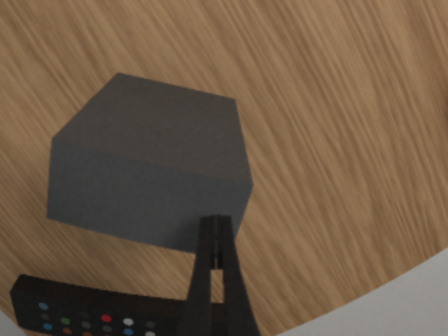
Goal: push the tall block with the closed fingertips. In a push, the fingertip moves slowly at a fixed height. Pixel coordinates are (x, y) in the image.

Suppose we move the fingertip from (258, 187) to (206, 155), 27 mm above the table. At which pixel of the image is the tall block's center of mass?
(159, 146)

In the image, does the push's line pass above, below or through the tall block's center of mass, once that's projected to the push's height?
Through it

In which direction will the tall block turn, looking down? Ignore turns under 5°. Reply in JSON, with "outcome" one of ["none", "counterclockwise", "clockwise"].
{"outcome": "none"}
